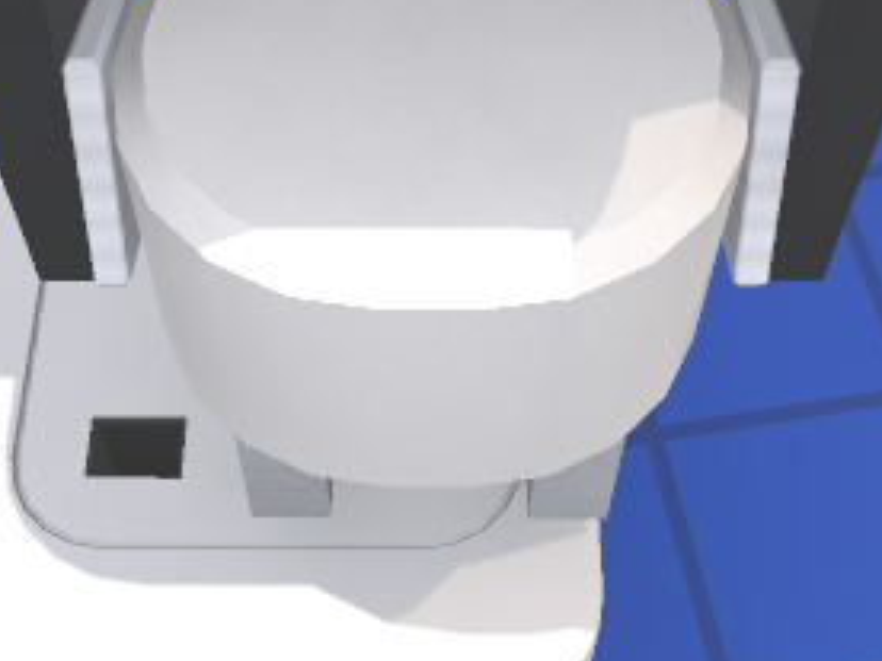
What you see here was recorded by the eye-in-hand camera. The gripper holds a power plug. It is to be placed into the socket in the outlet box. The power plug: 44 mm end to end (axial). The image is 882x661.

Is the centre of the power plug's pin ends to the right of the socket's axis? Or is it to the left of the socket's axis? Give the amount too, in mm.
12.8 mm right
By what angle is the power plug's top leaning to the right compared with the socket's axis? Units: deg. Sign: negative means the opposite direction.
0
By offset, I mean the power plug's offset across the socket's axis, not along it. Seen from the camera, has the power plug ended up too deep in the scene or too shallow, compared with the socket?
Too shallow
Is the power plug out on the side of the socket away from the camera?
No
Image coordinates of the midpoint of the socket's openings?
(274, 348)
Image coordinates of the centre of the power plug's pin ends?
(429, 394)
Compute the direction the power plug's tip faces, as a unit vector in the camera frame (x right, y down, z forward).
[0.00, 0.55, 0.84]
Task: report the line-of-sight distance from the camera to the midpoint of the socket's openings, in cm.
13.9 cm
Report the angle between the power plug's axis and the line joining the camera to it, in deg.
29
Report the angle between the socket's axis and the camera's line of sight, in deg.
31
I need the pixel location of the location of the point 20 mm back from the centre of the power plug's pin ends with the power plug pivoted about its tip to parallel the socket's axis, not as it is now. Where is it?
(429, 262)
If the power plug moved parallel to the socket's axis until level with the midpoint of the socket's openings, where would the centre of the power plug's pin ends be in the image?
(429, 401)
